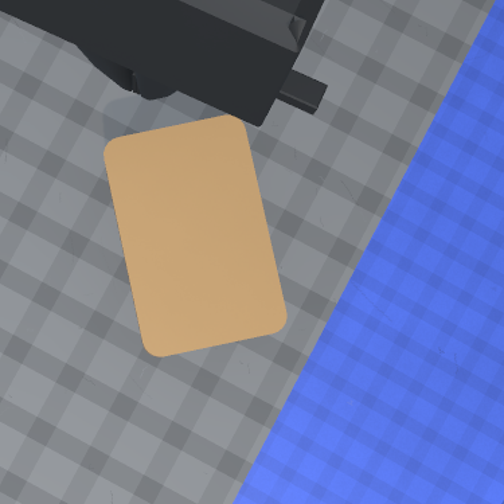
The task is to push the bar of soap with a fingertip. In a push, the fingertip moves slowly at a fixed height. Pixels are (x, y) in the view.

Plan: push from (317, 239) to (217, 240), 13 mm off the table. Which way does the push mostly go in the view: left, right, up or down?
left

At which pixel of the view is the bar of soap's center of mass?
(192, 240)

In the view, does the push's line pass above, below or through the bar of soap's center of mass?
Through it

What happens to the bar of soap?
It slides along with almost no turn.
